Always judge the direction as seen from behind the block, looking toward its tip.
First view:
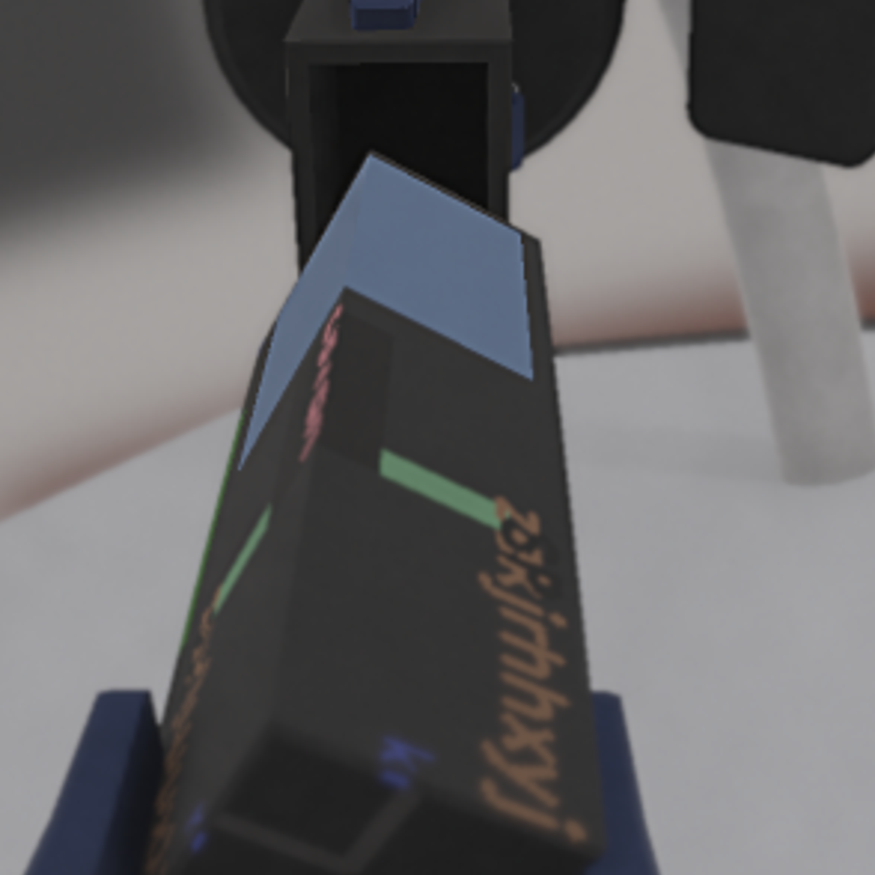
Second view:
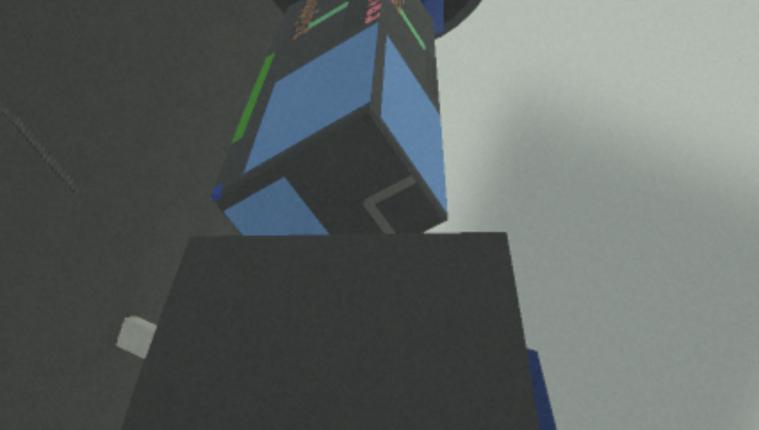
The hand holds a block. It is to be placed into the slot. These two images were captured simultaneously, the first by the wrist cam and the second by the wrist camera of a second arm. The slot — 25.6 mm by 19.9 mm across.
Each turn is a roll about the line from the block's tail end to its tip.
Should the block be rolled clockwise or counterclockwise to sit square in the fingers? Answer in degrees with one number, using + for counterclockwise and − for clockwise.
30
